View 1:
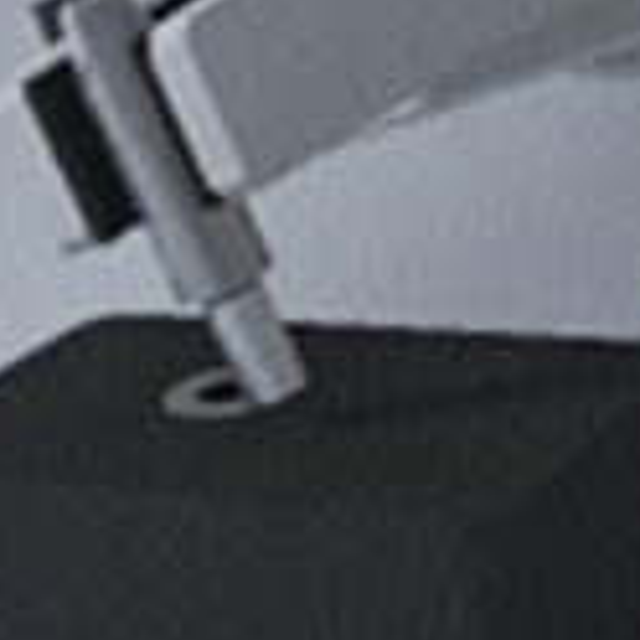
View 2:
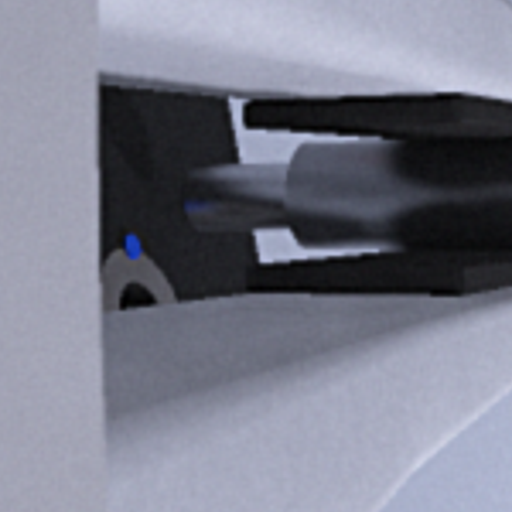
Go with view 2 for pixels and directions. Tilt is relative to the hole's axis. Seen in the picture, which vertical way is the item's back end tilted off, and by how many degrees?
Down, 16.4°
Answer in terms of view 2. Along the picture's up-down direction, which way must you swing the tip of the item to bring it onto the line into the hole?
Downward
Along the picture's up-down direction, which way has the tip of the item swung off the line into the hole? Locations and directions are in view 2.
Upward
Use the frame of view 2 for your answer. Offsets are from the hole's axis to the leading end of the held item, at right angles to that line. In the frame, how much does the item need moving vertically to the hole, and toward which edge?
8.0 mm, toward the bottom edge
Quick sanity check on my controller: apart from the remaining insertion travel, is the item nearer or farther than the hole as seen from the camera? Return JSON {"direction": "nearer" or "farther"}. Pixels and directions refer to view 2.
{"direction": "farther"}
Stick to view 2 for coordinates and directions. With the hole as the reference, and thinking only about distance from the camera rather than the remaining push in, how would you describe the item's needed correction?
Closer to the camera
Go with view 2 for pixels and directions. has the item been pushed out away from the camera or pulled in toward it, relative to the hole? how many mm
pushed out away from the camera, 9.4 mm
